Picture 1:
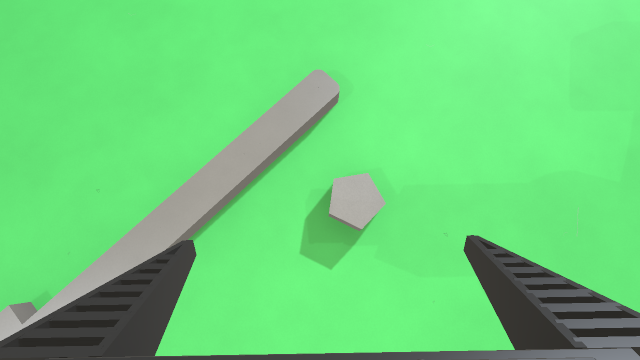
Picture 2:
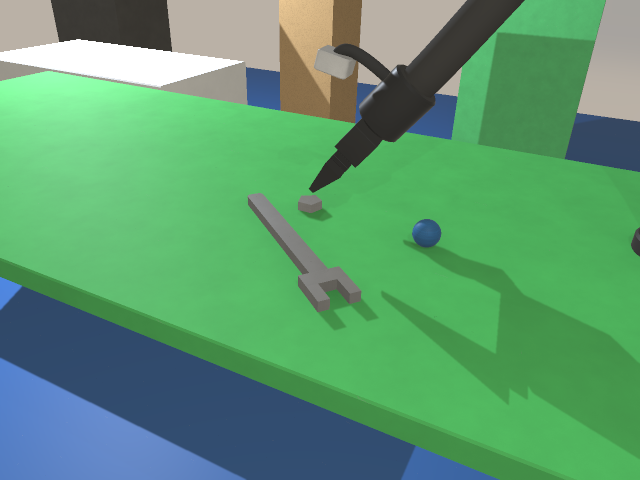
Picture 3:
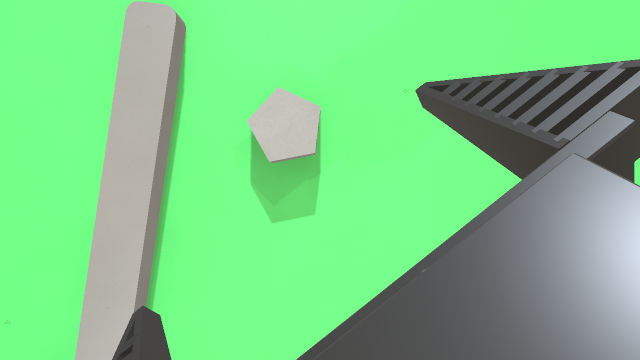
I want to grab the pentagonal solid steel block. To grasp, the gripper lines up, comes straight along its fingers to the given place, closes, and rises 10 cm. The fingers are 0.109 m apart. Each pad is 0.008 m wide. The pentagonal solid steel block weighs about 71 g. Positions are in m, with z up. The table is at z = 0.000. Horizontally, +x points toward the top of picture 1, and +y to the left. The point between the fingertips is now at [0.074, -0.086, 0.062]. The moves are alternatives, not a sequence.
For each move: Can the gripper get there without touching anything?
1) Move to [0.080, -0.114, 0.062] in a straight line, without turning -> Yes
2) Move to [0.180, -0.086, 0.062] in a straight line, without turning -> Yes
